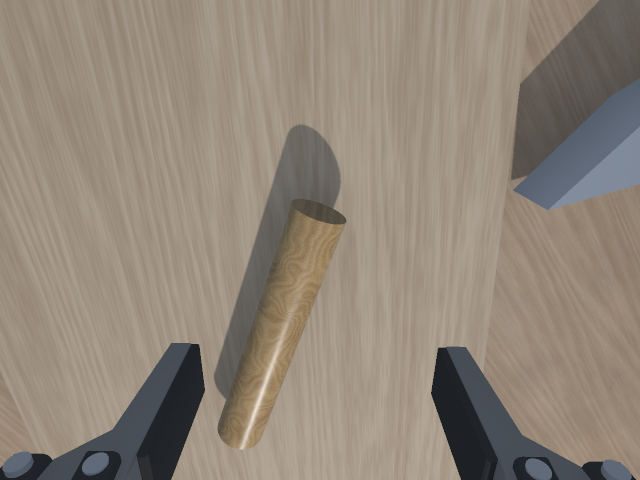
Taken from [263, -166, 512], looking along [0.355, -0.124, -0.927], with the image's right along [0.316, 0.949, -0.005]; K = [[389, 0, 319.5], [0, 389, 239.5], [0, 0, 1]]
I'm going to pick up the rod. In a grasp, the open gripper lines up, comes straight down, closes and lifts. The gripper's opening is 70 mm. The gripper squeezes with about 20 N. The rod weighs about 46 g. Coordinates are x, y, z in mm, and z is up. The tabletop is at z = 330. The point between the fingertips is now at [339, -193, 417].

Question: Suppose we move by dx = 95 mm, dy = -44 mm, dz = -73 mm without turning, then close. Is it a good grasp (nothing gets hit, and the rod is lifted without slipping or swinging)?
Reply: No
